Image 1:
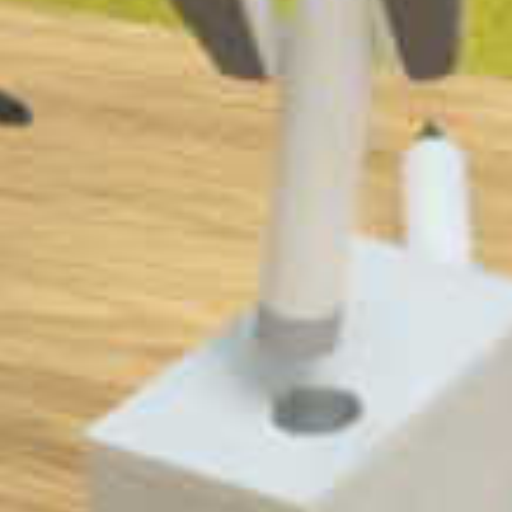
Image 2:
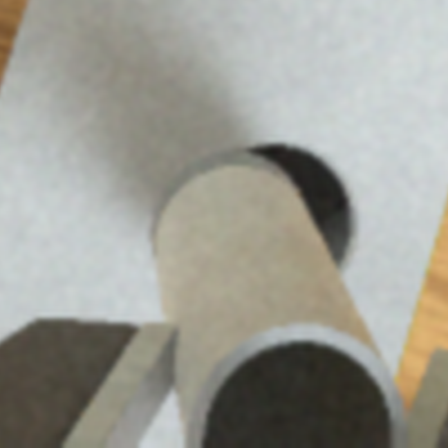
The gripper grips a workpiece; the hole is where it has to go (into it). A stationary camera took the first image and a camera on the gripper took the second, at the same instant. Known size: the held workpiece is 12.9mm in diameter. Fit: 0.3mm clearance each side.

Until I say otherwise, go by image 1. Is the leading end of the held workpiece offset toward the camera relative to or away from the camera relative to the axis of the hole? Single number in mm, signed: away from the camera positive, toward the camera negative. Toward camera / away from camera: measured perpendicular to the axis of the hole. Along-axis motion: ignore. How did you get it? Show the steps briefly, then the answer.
Leading end at [296, 341], hole at [316, 408]
Gap along the axis ≈ 10.8 mm
Pushed straight in, it lands at [300, 400]
Its miss has a component of 9.4 px away from the camera
Scale that way ≈ 3.61 px/mm
Offset = 9.4 / 3.61 = 2.6 mm
Final answer: 2.6
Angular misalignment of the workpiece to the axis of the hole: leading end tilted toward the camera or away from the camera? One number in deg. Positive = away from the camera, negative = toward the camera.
3
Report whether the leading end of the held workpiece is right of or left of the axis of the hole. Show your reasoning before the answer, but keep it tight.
Leading end at [296, 341], hole at [316, 408]
Gap along the axis ≈ 10.8 mm
Pushed straight in, it lands at [300, 400]
Its miss has a component of 15.4 px left
Scale that way ≈ 6.69 px/mm
Offset = 15.4 / 6.69 = 2.3 mm
Final answer: Left
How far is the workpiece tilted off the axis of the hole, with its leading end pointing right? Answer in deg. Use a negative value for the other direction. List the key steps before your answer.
Leading end at [296, 341]
50 mm back along its center line: [329, 61]
If it were straight, that would be at [275, 52]
The difference has a component of 52.3 px right
At about 7.06 px/mm, that's 52.3 / 7.06 = 7.4 mm
Its back end leans asin(7.4 / 50) = 9° that way, so its leading end points left
Final answer: -9
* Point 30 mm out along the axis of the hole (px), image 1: [305, 241]
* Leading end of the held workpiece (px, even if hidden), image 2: [227, 228]
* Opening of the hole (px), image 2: [275, 224]
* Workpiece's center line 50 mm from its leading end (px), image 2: [276, 374]
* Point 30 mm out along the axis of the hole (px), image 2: [243, 298]
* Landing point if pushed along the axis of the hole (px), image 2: [240, 205]
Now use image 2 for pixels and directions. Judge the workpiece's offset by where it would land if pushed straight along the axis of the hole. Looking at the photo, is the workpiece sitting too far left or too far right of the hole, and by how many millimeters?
Too far left, 3.1 mm
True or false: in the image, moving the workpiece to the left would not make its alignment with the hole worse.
False
